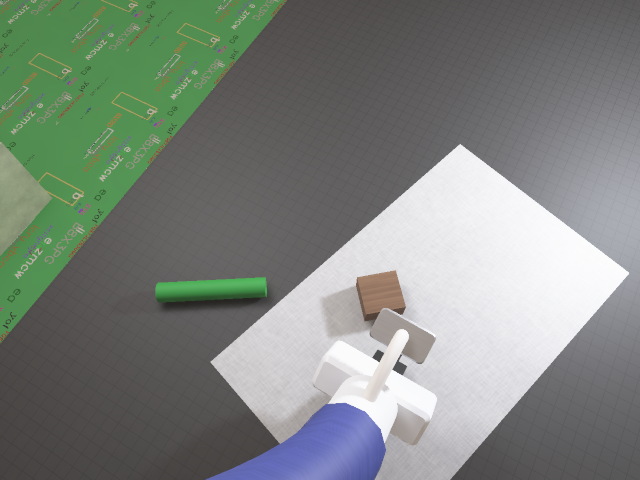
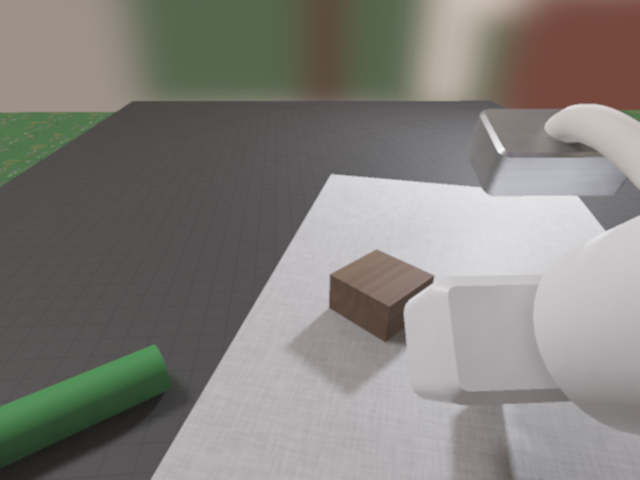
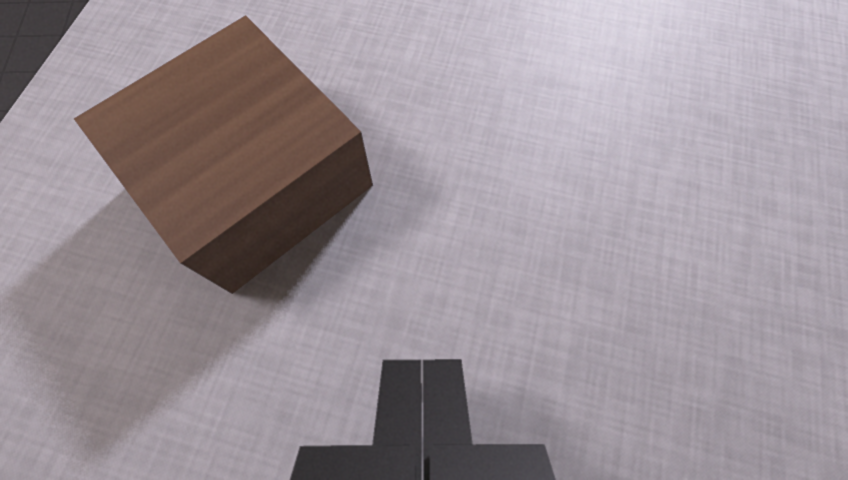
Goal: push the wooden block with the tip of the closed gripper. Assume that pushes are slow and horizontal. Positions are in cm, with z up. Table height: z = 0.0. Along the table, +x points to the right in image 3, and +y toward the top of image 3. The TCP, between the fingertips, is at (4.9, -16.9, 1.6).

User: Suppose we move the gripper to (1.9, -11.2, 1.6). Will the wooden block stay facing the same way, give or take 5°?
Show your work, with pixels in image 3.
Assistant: The push goes from (422, 399) to (310, 173).
In image 3, it goes mostly up.
The center of mass is at (238, 155). Projected to the push's height, it's at (235, 151).
The push's line passes right of the center of mass.
Pushing up, right of the center of mass, turns it counterclockwise.
Answer: No
